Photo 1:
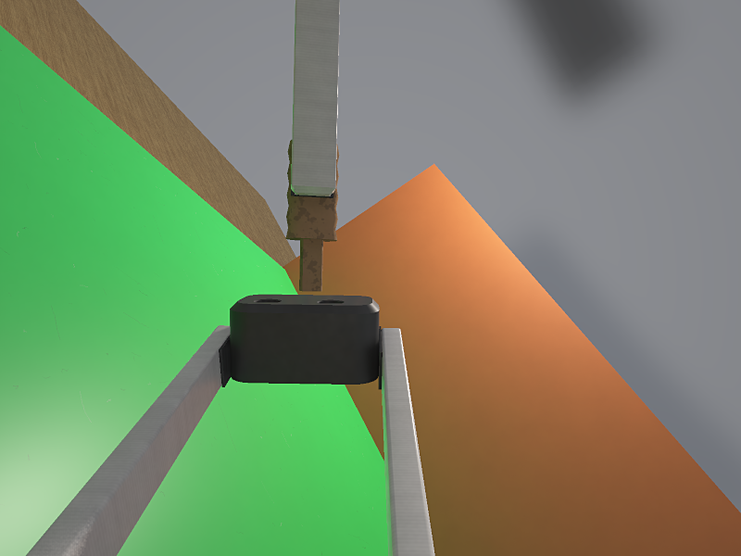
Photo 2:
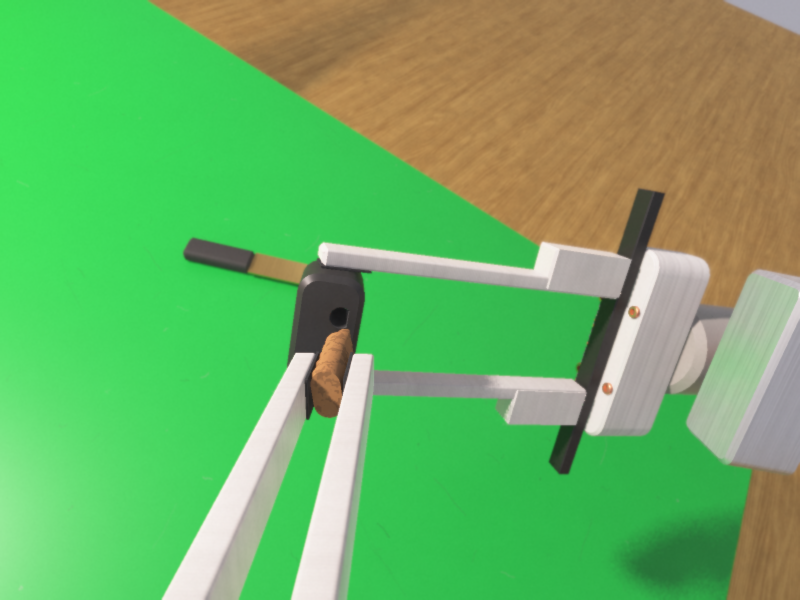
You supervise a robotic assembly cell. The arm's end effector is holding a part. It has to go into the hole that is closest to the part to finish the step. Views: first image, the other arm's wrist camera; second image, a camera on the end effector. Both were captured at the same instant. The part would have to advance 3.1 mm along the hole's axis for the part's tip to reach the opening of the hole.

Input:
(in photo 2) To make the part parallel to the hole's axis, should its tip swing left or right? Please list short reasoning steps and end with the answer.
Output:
Tip at [345, 337]
30 mm back along its center line: [331, 379]
If it were straight, that would be at [344, 382]
The difference has a component of 13.2 px left
At about 4.0 px/mm, that's 13.2 / 4.0 = 3.3 mm
Its back end leans asin(3.3 / 30) = 6° that way, so its tip points right
Answer: left
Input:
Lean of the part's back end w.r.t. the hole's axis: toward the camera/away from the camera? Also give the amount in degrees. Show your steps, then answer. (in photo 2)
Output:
Tip at [345, 337]
30 mm back along its center line: [331, 379]
If it were straight, that would be at [344, 382]
The difference has a component of 2.3 px toward the camera
At about 3.57 px/mm, that's 2.3 / 3.57 = 0.6 mm
Its back end leans asin(0.6 / 30) = 1° that way, so its tip points away from the camera
Answer: toward, 1°
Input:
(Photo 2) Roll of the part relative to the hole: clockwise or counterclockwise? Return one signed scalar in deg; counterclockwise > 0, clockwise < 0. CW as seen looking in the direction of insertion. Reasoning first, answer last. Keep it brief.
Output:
Across its tip, its midline runs from [338, 338] to [352, 336]
Matched to the hole, that would run from [338, 336] to [352, 338]
So it's rolled about 17° counterclockwise
Answer: 17
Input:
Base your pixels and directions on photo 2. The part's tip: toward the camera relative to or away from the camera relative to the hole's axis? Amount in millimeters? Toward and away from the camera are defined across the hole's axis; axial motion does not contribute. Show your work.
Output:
Photo 2: tip at [345, 337], hole at [340, 317]
Photo 1: tip at [310, 291], hole at [330, 302]
Let g be the gap along the axis, d the offset away from photo 2's camera, and s the offset to the right in photo 2
s ≈ 1.6 mm
In photo 2 it looks 6.0 mm out along the axis: 0.34 g + 0.94 d - 0.01 s = 6.0
In photo 1 it looks 2.8 mm out along the axis: 0.99 g - 0.01 d - 0.16 s = 2.8
Solving: g = 3.1 mm, d = 5.3 mm
Answer: away, 5.3 mm
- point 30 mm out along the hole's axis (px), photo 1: [331, 185]
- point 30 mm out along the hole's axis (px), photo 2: [339, 358]
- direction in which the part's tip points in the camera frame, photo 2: [0.01, -0.28, 0.96]
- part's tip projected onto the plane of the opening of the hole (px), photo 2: [345, 333]
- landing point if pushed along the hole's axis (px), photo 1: [310, 303]
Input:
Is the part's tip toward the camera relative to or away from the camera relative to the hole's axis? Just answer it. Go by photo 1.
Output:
toward
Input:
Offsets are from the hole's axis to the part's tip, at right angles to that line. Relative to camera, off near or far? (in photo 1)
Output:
Near
